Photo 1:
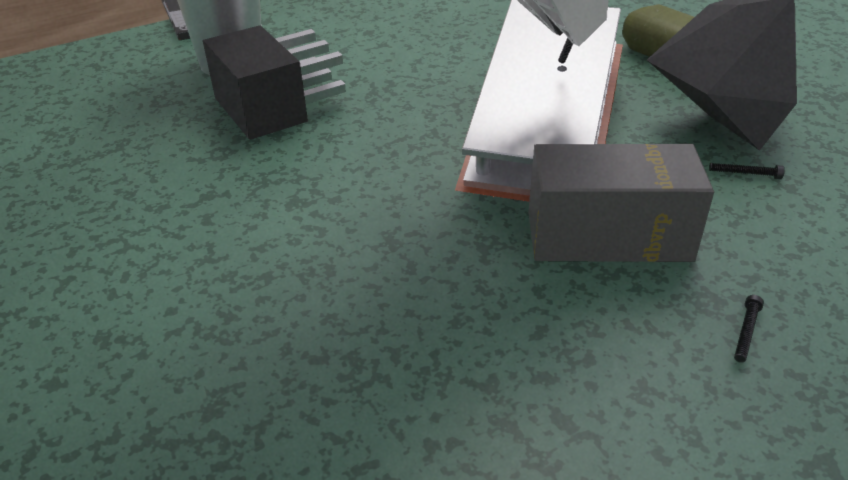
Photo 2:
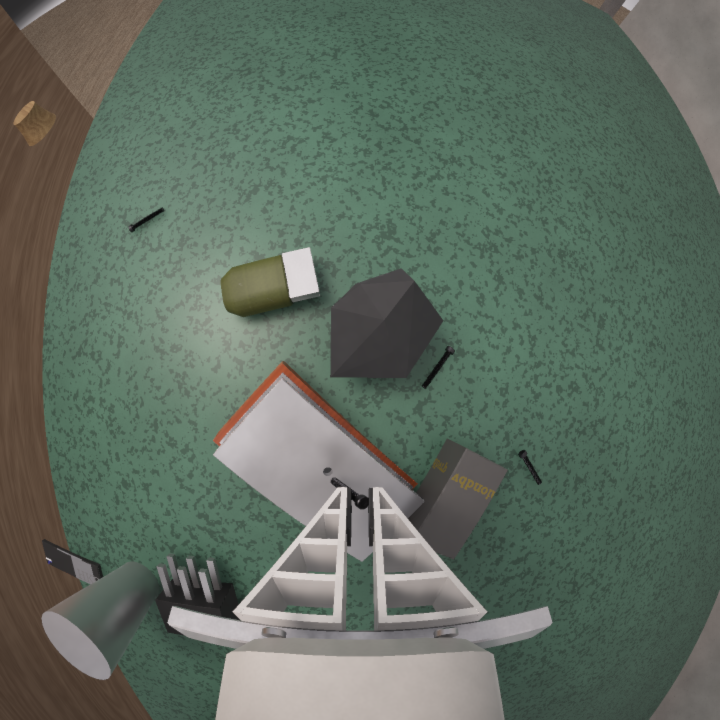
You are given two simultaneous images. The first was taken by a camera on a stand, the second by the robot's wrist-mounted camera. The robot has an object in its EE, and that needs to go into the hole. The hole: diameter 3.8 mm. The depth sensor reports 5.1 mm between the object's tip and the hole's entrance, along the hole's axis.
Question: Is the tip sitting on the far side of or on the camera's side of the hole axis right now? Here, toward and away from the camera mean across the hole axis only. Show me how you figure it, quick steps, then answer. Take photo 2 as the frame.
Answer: Photo 2: tip at x=333, y=480, hole at x=327, y=471
Photo 1: tip at x=561, y=60, hole at x=562, y=68
Let g be the gap along the axis, d the offset away from photo 2's camera, and s the offset to the right in photo 2
s ≈ 1.0 mm
In photo 2 it looks 3.9 mm out along the axis: 0.42 g + 0.91 d - 0.01 s = 3.9
In photo 1 it looks 2.6 mm out along the axis: 0.77 g - 0.51 d - 0.38 s = 2.6
Solving: g = 5.1 mm, d = 1.9 mm
Final answer: far side
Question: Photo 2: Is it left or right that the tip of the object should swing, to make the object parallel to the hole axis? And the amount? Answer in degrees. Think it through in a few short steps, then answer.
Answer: Tip at x=333, y=480
20 mm back along its center line: x=359, y=499
If it were straight, that would be at x=342, y=506
The difference has a component of 17.5 px right
At about 3.09 px/mm, that's 17.5 / 3.09 = 5.7 mm
Its rear end leans asin(5.7 / 20) = 17° that way, so its tip points left
Final answer: 17° right
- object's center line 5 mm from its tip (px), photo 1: x=565, y=50
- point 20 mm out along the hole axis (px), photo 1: x=566, y=19
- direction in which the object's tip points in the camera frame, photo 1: [-0.12, 0.45, 0.89]
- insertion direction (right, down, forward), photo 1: [0.08, 0.62, 0.78]
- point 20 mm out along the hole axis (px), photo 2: x=335, y=495
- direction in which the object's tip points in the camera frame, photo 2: [-0.48, 0.00, 0.88]
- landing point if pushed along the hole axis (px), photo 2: x=331, y=475
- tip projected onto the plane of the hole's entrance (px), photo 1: x=560, y=72
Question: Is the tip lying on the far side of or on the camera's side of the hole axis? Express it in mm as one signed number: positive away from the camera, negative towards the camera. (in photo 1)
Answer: -2.2
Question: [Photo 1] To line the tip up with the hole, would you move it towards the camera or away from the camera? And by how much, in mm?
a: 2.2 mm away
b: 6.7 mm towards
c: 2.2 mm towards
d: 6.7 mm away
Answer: a
